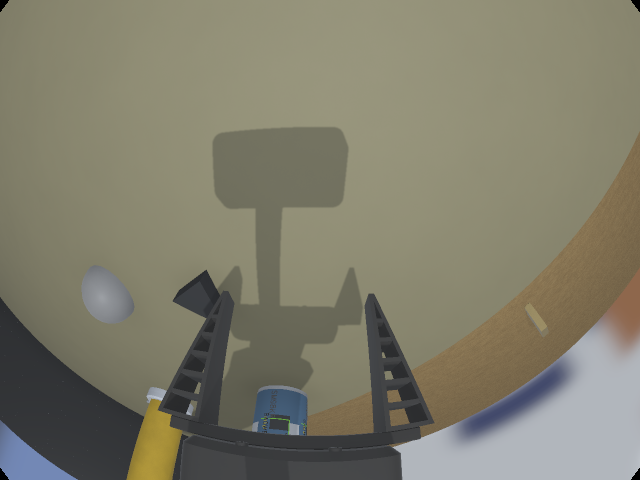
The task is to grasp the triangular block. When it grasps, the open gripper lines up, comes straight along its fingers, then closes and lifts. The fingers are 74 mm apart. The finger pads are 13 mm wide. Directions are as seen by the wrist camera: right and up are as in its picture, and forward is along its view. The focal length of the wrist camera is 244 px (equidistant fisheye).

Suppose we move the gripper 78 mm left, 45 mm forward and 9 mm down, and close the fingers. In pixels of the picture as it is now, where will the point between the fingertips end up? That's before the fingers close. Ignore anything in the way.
[204, 292]

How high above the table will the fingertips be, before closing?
4 mm

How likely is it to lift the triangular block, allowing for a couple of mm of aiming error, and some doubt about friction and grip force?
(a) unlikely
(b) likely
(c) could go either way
b
